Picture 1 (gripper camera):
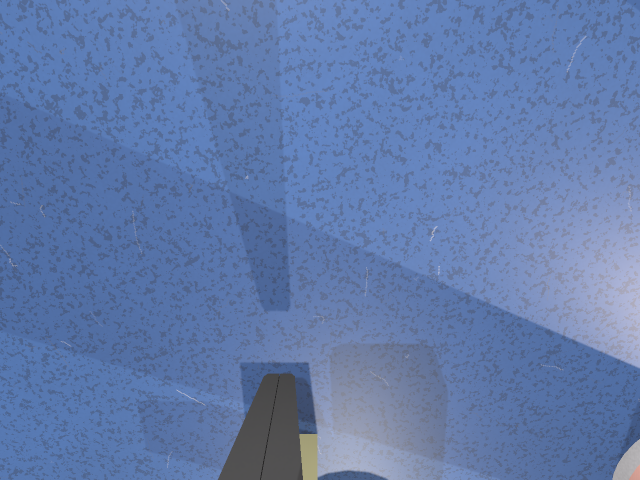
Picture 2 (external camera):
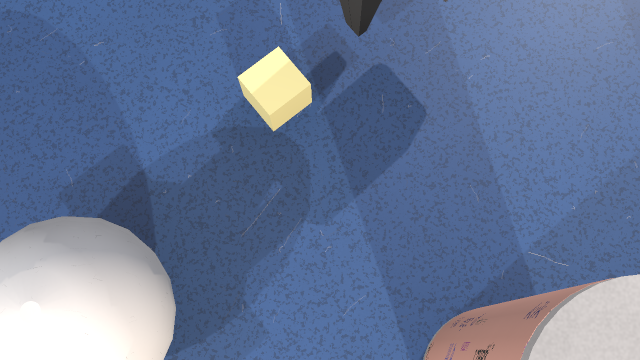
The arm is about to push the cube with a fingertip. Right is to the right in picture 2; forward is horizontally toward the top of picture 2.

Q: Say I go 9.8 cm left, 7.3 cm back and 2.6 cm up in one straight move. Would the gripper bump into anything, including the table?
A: Yes.
